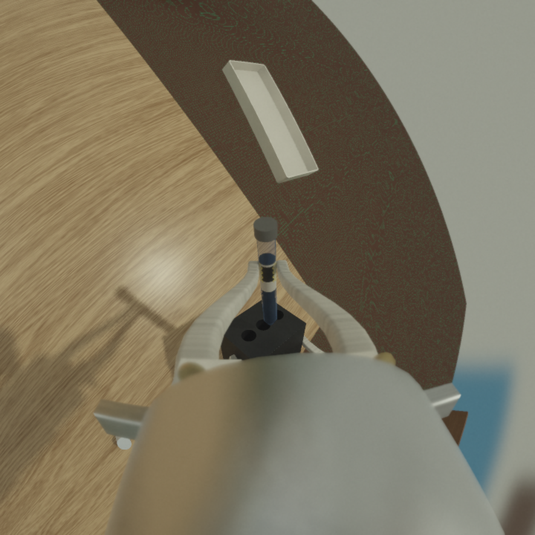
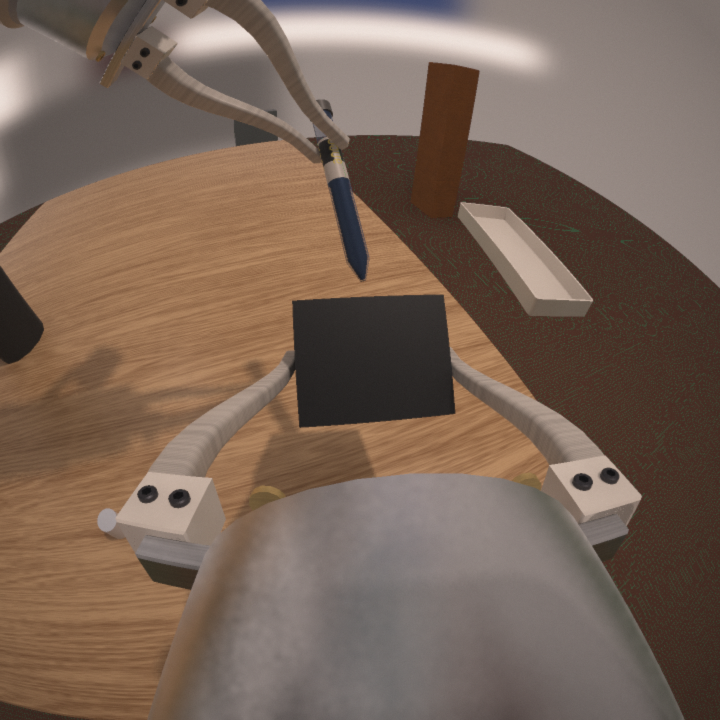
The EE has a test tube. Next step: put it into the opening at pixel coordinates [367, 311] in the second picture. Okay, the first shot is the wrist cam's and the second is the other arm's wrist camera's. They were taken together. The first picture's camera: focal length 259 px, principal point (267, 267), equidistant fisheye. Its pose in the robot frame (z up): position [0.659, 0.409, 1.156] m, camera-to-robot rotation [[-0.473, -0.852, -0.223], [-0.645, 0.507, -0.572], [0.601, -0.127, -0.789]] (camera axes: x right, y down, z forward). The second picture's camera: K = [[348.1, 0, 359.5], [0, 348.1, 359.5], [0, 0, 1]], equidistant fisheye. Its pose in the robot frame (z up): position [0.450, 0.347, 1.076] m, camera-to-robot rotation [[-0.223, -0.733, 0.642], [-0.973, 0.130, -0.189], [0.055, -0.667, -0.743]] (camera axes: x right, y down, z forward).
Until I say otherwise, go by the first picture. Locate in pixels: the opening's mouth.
(263, 324)
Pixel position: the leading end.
(270, 324)
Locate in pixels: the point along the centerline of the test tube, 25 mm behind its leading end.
(269, 307)
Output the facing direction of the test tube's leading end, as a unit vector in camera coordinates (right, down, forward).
[0.03, 0.68, 0.73]
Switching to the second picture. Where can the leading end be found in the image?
(363, 280)
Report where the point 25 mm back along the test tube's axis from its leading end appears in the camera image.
(350, 229)
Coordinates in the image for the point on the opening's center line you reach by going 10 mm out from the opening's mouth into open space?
(365, 291)
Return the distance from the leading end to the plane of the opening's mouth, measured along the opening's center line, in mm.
11.6
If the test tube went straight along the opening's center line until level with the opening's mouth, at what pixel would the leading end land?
(365, 306)
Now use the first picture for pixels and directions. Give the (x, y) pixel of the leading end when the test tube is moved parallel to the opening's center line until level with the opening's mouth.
(270, 332)
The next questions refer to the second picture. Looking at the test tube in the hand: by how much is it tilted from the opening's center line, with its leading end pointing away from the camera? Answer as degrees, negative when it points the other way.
6
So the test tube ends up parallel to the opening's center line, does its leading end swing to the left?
Yes
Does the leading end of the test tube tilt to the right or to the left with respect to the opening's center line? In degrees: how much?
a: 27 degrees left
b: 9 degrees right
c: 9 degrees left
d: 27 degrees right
b
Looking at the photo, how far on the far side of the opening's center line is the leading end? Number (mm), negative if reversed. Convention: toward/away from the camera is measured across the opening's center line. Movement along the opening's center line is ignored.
-10.7
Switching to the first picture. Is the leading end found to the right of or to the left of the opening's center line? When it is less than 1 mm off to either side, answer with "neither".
Right
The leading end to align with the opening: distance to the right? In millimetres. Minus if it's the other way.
-6.0
